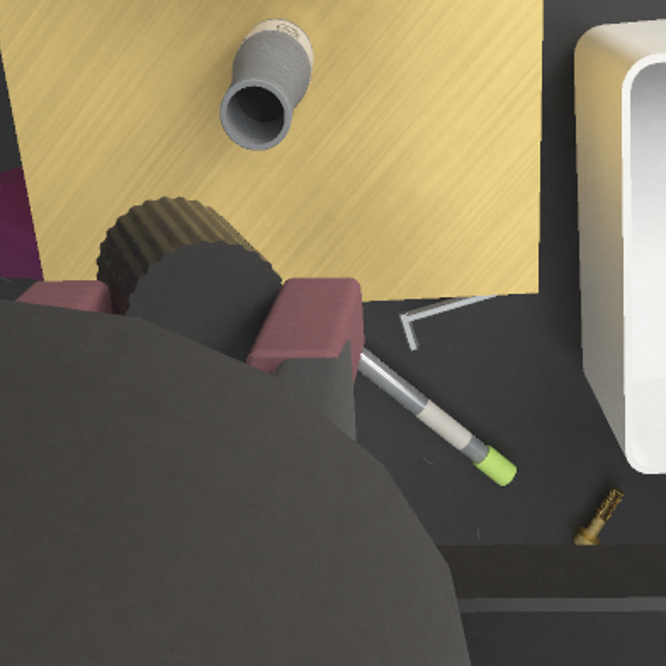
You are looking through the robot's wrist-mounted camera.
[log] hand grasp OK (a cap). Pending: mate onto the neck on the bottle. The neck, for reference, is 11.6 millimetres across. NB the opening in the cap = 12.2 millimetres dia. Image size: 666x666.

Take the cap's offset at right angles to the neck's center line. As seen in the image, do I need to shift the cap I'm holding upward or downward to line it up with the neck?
upward

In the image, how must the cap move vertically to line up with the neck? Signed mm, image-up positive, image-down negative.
+8.2 mm

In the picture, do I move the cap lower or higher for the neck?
Move it higher in the picture.

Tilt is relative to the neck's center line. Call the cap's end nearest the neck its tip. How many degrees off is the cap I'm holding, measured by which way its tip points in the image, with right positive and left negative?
-19.7°

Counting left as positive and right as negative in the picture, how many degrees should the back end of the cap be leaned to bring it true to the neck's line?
19.7°

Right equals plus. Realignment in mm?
7.1 mm

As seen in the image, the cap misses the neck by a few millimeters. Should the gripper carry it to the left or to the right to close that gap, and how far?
To the right, 7.1 mm
